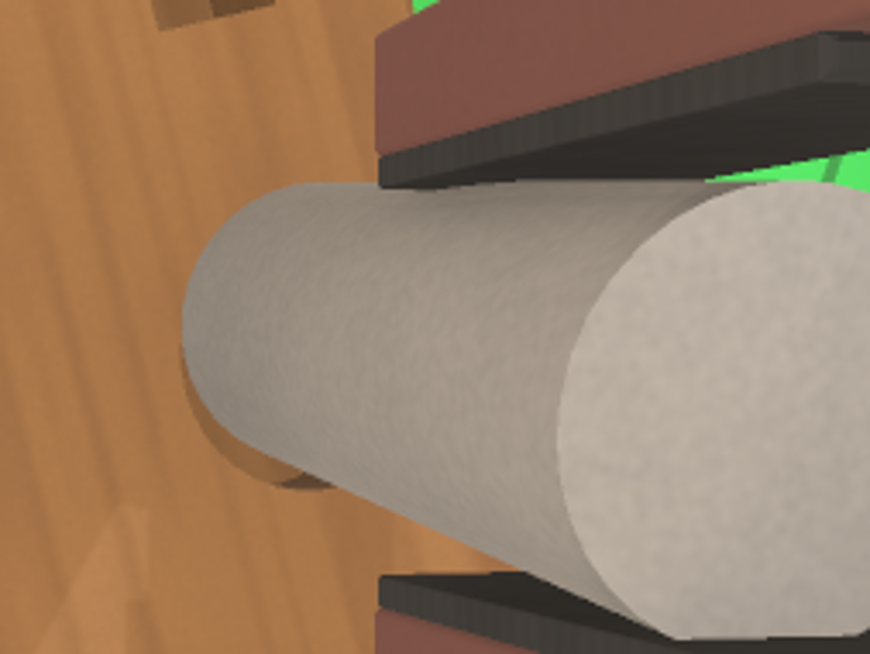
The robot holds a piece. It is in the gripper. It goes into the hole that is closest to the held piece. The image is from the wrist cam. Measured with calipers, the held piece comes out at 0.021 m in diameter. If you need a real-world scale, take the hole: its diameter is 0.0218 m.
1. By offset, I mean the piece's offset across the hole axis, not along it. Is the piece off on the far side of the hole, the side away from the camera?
No
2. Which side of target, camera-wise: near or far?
Near.
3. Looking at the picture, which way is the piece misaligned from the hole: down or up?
Up
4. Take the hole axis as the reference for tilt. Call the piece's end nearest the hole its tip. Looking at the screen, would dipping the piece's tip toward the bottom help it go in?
Yes
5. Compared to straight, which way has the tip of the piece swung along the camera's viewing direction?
Away from the camera
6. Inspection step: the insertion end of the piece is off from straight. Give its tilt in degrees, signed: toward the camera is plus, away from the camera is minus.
-3°
